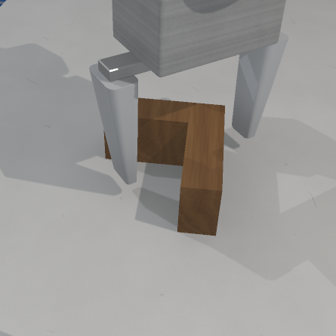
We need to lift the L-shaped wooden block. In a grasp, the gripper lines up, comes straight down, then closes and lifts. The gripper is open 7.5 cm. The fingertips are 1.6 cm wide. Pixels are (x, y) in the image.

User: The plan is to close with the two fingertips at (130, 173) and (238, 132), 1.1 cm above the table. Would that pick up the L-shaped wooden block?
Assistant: Yes.
